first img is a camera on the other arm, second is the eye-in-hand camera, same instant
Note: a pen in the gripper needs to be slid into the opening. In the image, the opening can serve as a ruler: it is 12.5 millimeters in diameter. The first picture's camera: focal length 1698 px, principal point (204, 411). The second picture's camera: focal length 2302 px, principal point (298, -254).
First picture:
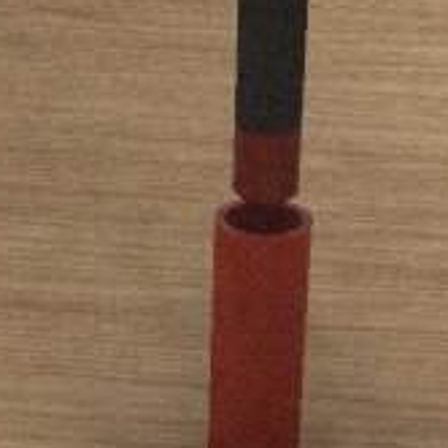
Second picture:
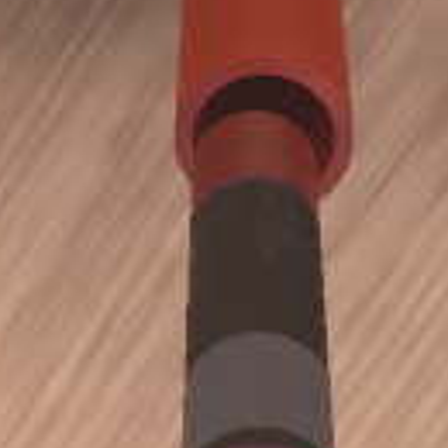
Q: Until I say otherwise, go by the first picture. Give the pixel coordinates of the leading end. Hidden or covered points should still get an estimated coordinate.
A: (265, 194)

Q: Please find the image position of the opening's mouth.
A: (263, 218)

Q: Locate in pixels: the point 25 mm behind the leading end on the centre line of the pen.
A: (271, 40)

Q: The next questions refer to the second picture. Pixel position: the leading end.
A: (253, 160)

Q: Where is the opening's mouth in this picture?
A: (264, 139)

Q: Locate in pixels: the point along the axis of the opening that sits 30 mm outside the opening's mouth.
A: (267, 331)

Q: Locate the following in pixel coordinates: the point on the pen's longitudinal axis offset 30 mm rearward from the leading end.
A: (256, 360)

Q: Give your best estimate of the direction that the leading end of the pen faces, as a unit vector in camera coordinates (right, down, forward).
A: [-0.03, -0.31, 0.95]

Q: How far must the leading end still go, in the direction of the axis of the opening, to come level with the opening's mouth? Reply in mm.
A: 4.5 mm

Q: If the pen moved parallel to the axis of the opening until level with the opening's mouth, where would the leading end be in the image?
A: (253, 135)

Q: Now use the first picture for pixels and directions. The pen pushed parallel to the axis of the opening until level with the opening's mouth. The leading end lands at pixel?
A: (264, 220)

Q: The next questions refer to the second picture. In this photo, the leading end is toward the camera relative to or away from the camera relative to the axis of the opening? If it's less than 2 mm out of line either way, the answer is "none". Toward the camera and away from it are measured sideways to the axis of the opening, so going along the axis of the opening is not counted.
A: none

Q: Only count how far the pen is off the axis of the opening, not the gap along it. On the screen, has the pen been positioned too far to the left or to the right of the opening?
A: It has been positioned too far to the left.

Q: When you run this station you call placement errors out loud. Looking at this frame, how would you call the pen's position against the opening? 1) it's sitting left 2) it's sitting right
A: 1
